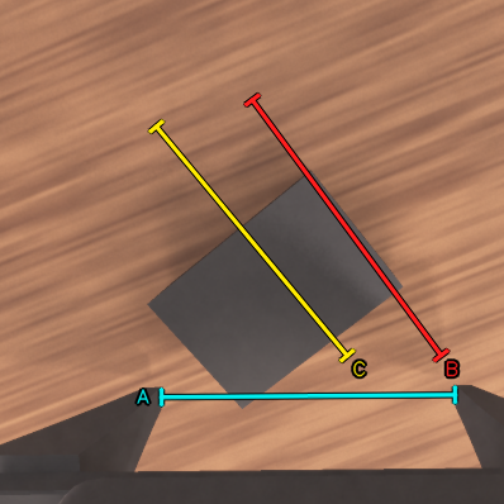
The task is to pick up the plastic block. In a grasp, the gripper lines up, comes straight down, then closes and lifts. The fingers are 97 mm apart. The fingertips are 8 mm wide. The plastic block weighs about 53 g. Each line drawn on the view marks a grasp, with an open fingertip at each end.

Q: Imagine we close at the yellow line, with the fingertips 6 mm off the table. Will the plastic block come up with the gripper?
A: Yes
